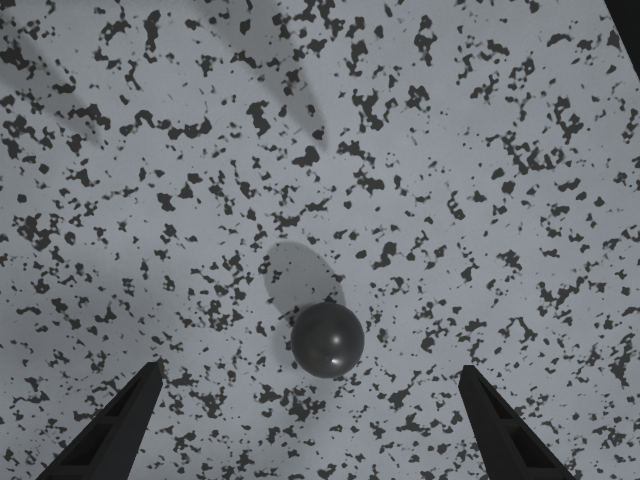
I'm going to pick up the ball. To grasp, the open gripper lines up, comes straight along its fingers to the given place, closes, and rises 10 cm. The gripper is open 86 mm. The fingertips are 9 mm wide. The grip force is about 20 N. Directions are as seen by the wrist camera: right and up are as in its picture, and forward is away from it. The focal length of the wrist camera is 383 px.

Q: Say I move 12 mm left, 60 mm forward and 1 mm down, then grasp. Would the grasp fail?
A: No

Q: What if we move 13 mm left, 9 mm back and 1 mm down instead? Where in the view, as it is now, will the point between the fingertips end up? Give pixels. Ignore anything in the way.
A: (260, 390)

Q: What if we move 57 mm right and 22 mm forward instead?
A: (478, 352)

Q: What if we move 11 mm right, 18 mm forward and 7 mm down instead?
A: (346, 377)

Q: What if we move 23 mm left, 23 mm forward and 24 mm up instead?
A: (245, 281)
